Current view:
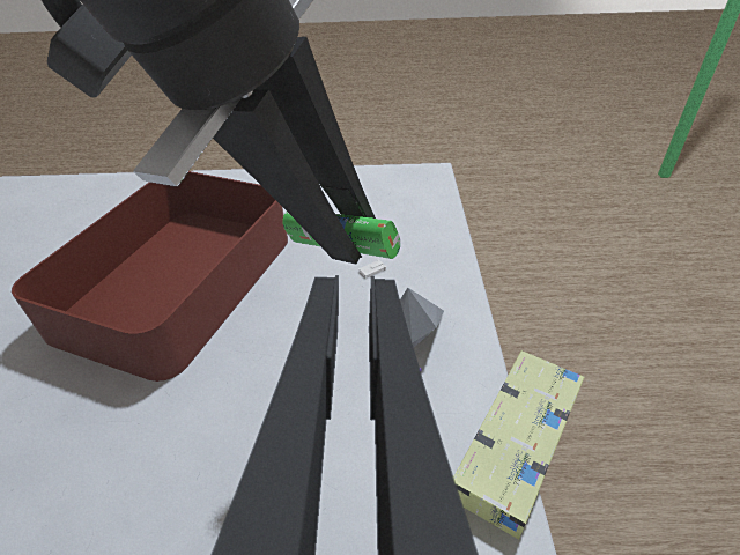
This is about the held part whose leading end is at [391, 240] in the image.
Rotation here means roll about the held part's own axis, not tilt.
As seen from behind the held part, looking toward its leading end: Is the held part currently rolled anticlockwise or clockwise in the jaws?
anticlockwise

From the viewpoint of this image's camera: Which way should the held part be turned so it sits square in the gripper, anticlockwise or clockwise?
anticlockwise

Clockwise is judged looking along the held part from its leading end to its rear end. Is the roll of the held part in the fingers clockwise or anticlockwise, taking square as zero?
clockwise
